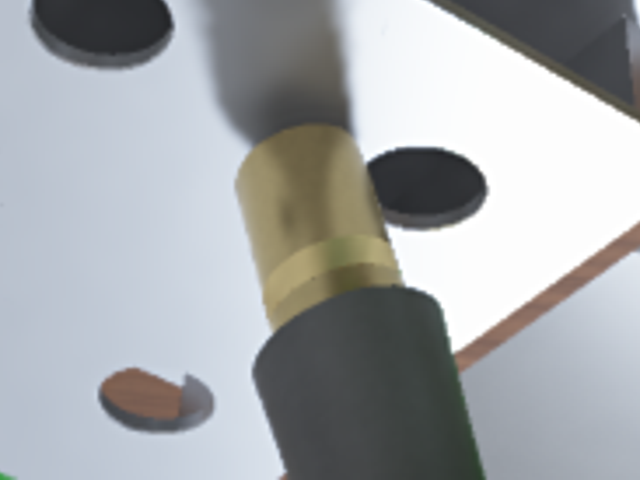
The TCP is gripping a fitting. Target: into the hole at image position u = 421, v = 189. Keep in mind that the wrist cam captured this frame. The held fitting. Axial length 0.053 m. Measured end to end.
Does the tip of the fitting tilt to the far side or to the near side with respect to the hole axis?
Near side
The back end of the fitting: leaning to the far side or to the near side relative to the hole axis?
Far side
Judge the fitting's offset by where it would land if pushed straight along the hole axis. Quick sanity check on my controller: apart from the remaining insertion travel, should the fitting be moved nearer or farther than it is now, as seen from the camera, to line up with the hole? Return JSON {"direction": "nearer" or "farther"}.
{"direction": "farther"}
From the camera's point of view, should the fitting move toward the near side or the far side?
Toward the far side.
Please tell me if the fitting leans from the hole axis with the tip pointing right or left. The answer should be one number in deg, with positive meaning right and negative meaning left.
-18.8
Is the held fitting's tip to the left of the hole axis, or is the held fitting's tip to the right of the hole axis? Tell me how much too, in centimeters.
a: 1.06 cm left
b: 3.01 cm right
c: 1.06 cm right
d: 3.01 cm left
a
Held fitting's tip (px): (297, 165)
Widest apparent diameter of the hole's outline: 131 px
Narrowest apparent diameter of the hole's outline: 84 px
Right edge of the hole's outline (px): (486, 193)
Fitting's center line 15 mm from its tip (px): (344, 327)
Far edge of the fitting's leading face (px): (295, 203)
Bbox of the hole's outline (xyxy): [355, 146, 487, 230]
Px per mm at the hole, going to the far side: 7.5
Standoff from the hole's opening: 0.18 cm
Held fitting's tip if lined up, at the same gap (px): (420, 207)
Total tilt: 18.9 degrees
